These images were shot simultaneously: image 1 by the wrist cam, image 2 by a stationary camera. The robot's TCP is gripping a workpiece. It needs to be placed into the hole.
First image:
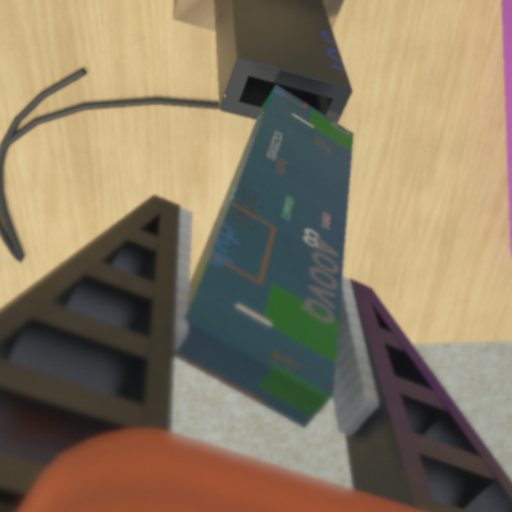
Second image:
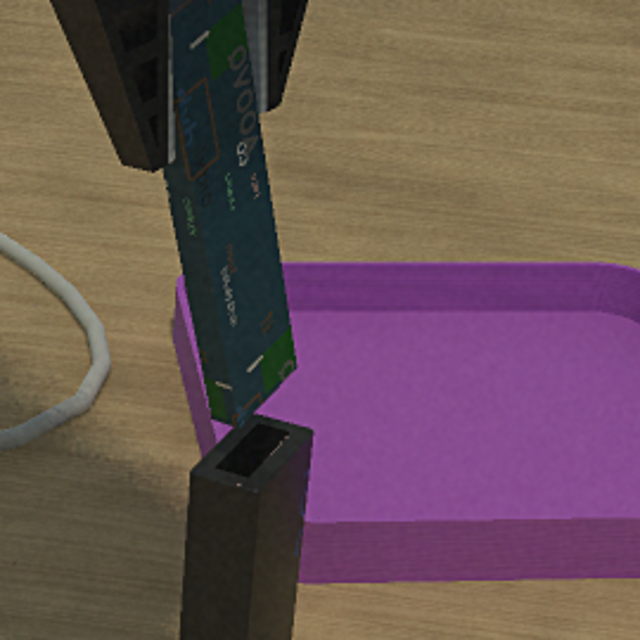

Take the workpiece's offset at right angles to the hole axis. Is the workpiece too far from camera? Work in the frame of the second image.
Yes
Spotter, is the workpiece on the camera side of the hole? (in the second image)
No
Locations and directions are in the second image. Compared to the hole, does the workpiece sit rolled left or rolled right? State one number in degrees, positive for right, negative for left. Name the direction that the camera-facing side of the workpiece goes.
-11.2
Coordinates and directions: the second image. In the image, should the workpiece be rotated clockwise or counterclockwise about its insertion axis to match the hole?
counterclockwise
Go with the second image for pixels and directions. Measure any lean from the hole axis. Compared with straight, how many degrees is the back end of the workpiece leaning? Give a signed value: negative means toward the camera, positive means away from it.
-11.8°
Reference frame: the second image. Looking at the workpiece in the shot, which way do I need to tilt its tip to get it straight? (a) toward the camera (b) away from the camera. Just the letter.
a
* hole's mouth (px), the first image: [286, 100]
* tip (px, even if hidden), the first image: [307, 119]
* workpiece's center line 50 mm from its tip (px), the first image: [283, 223]
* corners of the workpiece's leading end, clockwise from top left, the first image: [277, 87], [350, 132], [337, 151], [264, 106]
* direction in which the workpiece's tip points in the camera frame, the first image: [0.12, -0.43, 0.90]
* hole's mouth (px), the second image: [253, 449]
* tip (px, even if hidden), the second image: [255, 395]
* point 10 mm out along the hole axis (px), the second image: [257, 406]
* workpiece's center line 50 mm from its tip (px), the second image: [219, 188]
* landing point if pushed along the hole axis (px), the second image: [251, 440]
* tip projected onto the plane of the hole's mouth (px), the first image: [302, 97]
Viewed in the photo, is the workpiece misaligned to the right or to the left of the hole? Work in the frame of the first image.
Right
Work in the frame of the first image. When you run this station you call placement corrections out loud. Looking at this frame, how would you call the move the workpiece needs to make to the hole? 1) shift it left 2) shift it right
1
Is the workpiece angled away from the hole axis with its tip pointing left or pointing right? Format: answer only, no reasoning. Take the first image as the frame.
right
